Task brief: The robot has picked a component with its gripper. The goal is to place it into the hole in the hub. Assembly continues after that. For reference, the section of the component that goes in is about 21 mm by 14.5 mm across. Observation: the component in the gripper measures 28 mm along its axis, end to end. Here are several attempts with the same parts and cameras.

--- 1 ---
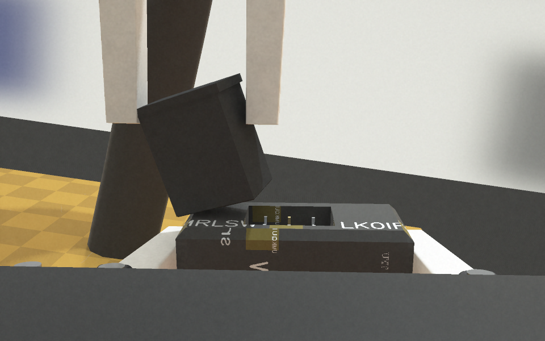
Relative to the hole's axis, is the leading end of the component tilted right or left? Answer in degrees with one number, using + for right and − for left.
18
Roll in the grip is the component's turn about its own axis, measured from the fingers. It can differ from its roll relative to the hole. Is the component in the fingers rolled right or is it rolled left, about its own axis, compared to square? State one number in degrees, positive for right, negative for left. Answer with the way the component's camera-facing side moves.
-15
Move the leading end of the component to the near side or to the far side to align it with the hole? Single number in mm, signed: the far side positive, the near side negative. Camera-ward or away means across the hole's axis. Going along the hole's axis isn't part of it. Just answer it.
-2
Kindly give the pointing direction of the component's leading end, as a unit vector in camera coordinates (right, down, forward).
[0.31, 0.92, 0.21]
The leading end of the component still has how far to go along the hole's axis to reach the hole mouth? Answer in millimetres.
4 mm

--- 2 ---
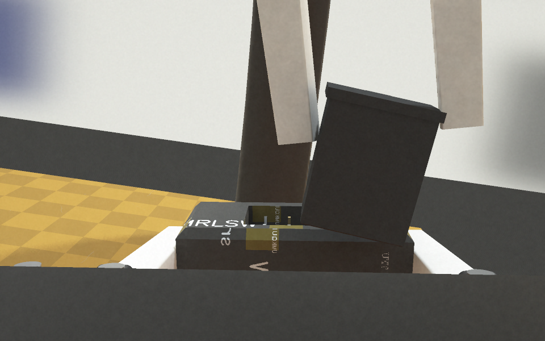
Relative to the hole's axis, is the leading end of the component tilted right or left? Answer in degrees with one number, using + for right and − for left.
-12
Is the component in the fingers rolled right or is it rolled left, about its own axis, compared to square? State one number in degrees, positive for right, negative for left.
9
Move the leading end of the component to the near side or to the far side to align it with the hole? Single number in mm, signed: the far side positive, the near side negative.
17
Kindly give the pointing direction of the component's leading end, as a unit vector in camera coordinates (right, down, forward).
[-0.21, 0.95, 0.23]
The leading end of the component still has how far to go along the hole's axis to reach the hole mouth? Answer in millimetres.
4 mm

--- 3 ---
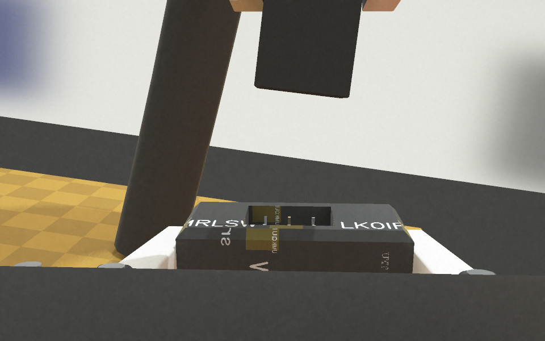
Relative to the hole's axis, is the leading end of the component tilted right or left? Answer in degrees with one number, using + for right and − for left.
-7
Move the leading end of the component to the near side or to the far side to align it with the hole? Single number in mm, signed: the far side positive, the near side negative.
0
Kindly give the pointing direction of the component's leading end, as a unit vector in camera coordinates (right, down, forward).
[-0.12, 0.98, 0.13]
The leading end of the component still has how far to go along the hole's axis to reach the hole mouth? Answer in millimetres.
30 mm

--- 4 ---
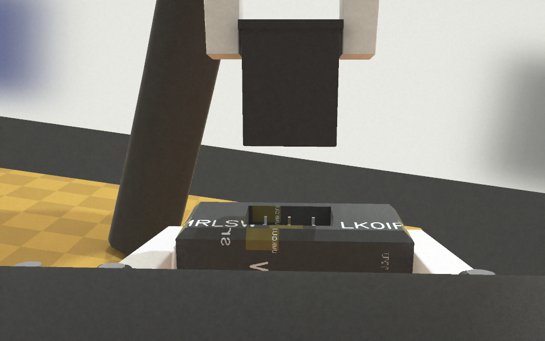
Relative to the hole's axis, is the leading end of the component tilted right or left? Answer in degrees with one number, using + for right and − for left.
0
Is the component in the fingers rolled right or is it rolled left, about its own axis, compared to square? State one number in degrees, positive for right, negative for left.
0
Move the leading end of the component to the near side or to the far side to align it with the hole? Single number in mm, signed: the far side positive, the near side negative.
0
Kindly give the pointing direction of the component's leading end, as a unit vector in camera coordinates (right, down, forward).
[0.00, 0.97, 0.23]
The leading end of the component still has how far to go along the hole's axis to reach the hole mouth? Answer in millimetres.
19 mm

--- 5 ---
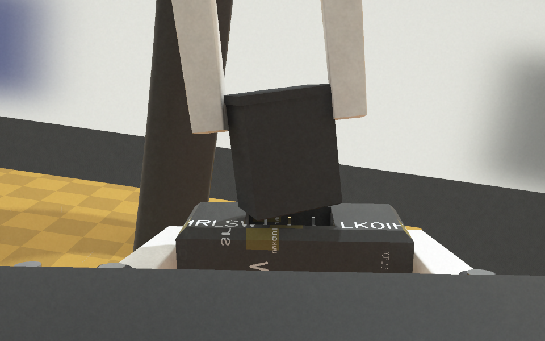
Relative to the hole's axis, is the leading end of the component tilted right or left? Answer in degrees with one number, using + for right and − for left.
6
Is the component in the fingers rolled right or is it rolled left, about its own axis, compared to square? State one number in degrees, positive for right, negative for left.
23
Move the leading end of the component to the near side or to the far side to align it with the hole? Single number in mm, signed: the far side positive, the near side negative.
3
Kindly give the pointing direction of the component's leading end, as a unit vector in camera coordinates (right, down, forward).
[0.11, 0.98, 0.19]
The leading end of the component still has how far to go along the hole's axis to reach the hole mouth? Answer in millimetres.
3 mm

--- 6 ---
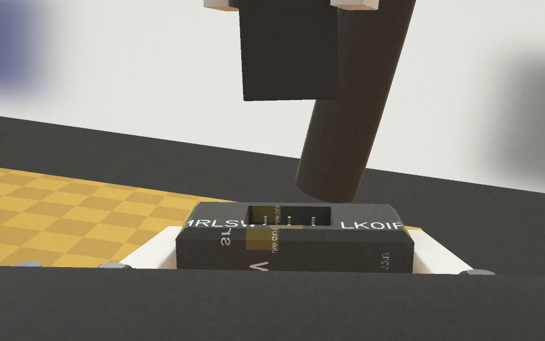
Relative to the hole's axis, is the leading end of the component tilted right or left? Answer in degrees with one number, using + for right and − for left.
2
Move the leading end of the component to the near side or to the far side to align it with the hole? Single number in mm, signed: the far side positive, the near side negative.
-2
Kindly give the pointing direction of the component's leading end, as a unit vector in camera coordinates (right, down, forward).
[0.03, 0.95, 0.32]
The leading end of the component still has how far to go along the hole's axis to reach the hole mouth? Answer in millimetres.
29 mm

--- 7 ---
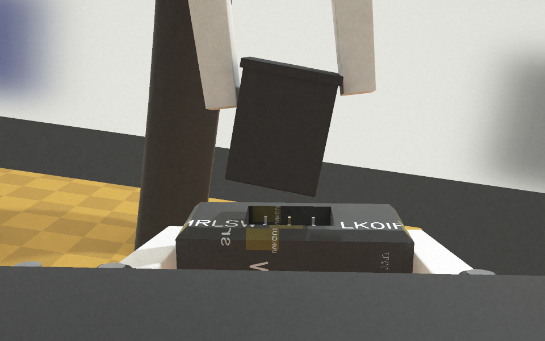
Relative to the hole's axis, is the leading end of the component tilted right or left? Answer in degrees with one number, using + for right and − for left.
-10
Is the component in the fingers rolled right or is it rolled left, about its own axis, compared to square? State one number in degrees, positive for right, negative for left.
-3
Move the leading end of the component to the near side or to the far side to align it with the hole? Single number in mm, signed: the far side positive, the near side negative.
1
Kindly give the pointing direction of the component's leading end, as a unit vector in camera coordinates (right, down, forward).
[-0.18, 0.96, 0.24]
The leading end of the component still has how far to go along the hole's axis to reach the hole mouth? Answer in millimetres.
9 mm

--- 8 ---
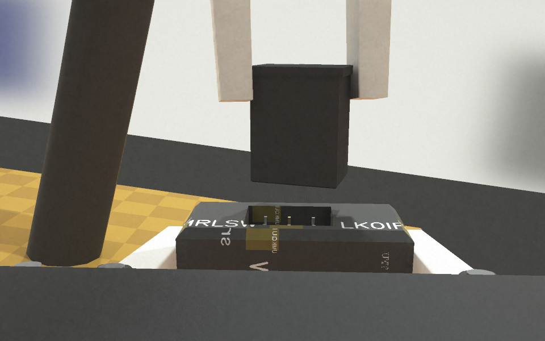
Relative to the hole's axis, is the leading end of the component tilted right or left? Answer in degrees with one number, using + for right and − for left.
0
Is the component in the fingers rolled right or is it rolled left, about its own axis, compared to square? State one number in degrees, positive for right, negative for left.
-27
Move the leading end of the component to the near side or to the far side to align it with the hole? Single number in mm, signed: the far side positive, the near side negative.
-4
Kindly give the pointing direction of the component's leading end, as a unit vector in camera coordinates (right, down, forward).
[0.00, 0.97, 0.23]
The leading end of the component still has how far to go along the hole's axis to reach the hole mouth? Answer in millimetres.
8 mm
